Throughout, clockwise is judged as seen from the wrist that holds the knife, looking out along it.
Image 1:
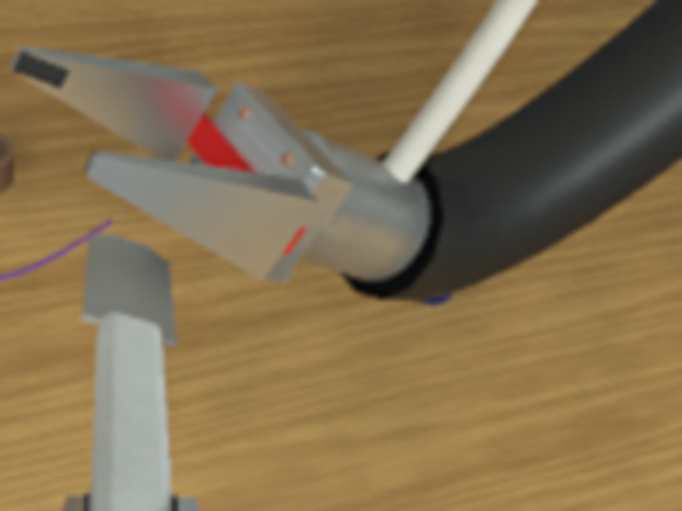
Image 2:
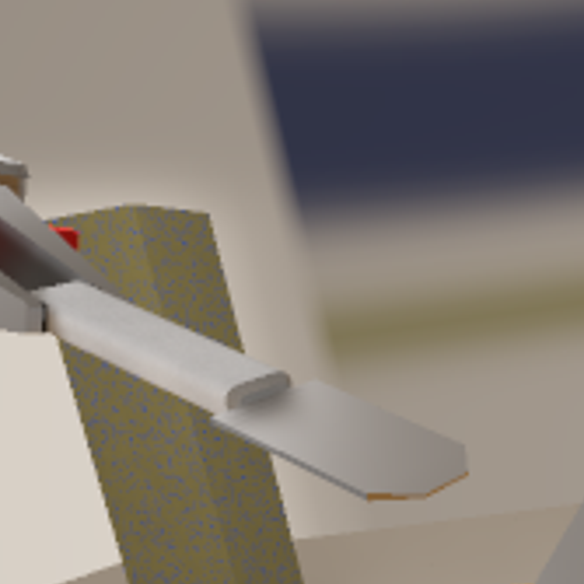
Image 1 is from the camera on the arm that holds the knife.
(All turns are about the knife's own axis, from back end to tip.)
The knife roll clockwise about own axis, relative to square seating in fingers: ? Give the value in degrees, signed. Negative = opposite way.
18
